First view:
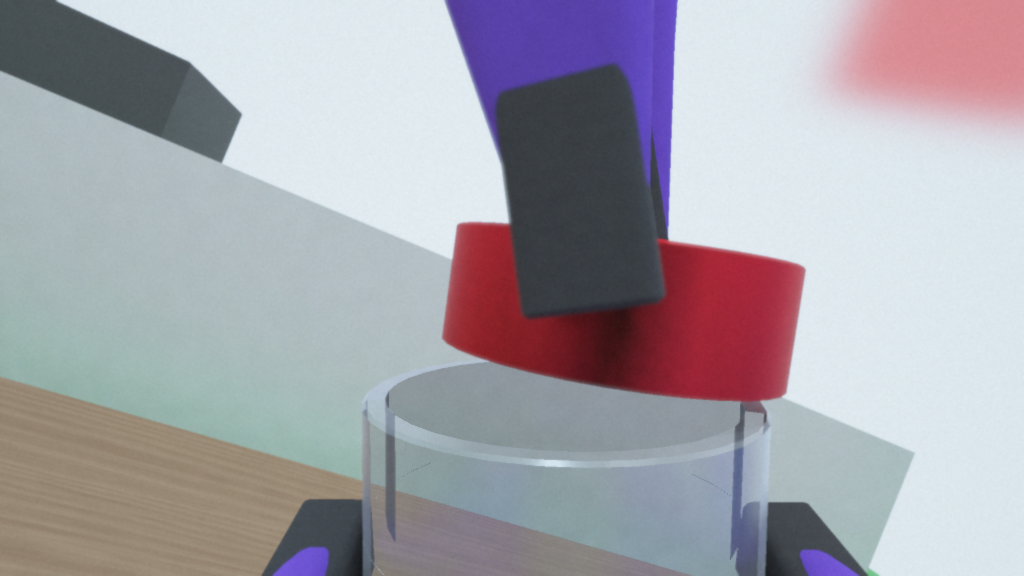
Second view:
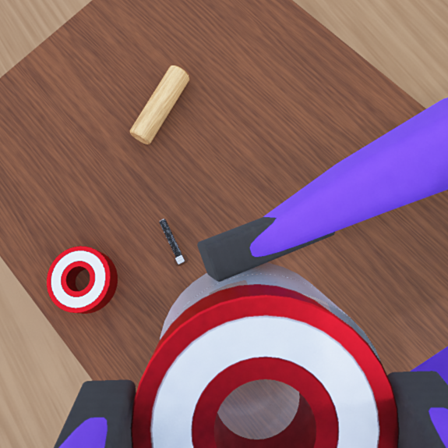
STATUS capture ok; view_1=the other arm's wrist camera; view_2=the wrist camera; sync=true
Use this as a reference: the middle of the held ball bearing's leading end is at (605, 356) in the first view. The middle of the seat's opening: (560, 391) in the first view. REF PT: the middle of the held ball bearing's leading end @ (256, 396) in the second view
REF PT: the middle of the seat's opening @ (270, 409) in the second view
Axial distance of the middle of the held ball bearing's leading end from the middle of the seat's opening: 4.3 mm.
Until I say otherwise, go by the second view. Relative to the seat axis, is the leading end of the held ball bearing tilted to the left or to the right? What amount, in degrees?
1° right

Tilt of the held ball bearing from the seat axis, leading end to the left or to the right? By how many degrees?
1° right

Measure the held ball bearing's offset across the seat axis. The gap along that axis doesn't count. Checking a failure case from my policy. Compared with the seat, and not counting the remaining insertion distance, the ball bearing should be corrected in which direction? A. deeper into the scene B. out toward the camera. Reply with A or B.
A

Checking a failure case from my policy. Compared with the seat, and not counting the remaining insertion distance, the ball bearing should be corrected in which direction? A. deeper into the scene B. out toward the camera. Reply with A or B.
A

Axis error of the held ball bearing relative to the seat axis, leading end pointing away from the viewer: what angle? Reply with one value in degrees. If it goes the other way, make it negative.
7

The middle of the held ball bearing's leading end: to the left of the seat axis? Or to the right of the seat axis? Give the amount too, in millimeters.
1.8 mm left

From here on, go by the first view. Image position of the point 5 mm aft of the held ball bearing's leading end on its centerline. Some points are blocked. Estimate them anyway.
(611, 317)

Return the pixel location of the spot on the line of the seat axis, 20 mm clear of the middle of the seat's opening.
(562, 230)

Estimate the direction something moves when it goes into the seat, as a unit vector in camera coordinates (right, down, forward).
[-0.01, 1.00, 0.06]

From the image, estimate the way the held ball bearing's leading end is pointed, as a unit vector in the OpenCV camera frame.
[-0.13, 0.99, 0.04]

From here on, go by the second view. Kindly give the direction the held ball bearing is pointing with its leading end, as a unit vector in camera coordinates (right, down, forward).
[0.00, 0.01, 1.00]

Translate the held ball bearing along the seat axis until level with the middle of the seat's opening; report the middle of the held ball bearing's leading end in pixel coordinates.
(253, 385)

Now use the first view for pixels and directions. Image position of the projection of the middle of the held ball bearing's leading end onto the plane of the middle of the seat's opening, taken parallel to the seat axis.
(605, 389)
